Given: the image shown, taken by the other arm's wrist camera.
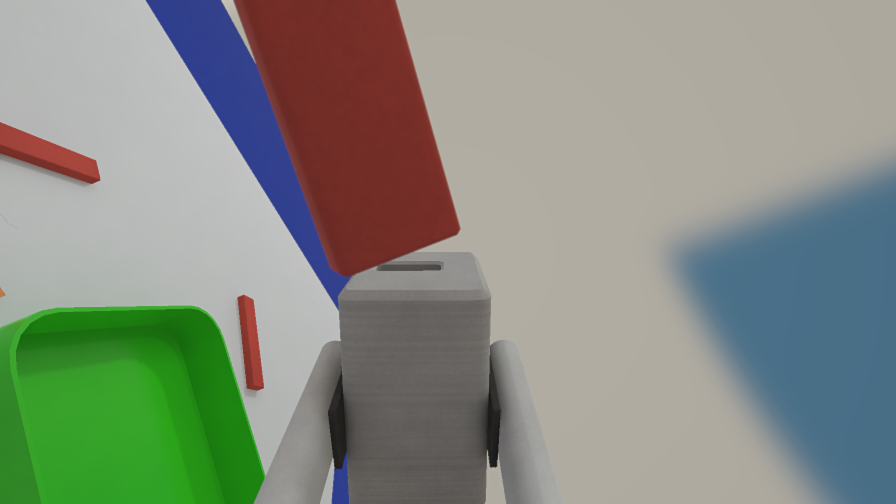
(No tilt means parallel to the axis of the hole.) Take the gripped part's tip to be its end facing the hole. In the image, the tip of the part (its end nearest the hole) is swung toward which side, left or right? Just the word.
right

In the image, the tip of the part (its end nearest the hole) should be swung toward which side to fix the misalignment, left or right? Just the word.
left

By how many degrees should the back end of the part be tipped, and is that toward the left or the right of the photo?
16°, toward the right.

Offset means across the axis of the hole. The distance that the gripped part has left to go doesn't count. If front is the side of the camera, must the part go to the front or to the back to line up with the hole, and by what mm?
To the back, 64.4 mm.

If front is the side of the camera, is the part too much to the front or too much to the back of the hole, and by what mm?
Too much to the front, 64.4 mm.

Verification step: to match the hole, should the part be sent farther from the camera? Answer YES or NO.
YES

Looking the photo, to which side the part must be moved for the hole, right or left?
Right

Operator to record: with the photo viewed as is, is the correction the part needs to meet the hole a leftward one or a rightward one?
Rightward
